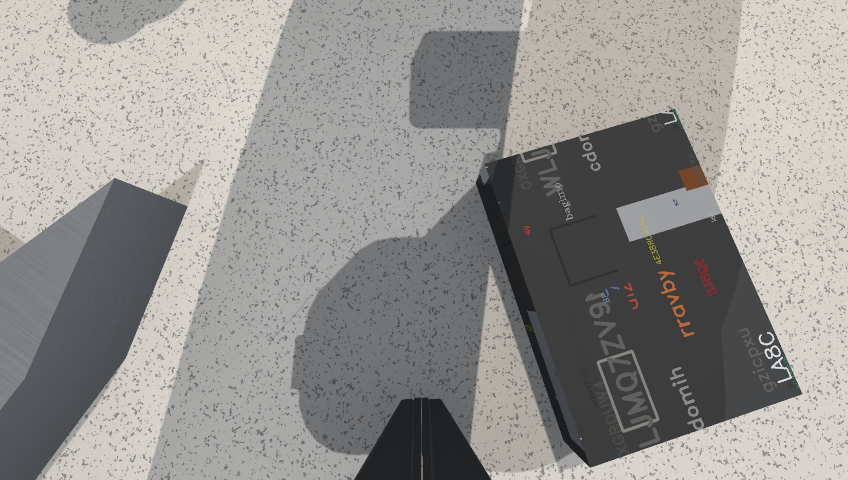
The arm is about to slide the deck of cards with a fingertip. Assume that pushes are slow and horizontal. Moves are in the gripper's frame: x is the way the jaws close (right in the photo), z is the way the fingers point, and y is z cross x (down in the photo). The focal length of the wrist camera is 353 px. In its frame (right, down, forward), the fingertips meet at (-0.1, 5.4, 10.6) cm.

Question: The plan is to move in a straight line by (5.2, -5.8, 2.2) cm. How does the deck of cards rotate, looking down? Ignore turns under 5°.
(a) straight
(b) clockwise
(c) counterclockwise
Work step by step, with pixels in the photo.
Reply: The push goes from (421, 419) to (578, 214).
In the photo, it goes mostly up.
The center of mass is at (619, 275). Projected to the push's height, it's at (611, 276).
The push's line passes left of the center of mass.
Pushing up, left of the center of mass, turns it clockwise.
Answer: b

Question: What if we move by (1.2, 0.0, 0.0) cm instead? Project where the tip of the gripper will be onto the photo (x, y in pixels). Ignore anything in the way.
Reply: (460, 419)

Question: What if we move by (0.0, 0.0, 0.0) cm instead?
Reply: (421, 419)

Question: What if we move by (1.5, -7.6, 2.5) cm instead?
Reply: (465, 159)
